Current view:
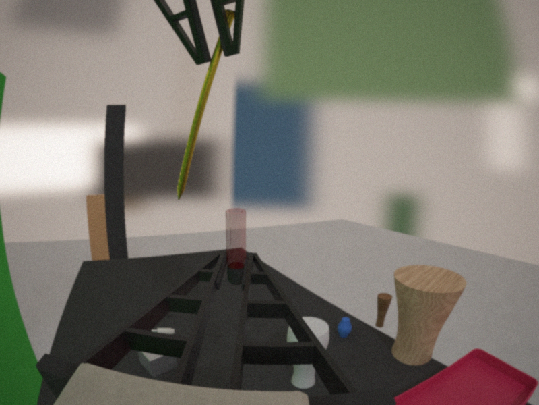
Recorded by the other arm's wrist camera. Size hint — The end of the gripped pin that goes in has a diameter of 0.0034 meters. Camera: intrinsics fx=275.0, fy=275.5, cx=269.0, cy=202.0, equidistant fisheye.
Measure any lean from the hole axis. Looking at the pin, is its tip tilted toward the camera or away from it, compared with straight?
away
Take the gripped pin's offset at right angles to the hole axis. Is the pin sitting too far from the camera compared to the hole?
No
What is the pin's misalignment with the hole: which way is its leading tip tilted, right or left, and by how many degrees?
Left, 14 degrees
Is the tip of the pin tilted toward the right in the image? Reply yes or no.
no
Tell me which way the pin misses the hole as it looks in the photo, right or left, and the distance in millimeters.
Left, 26 millimeters
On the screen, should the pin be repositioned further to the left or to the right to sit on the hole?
It should be repositioned further to the right.
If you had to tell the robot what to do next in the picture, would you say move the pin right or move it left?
I'd say move it right.
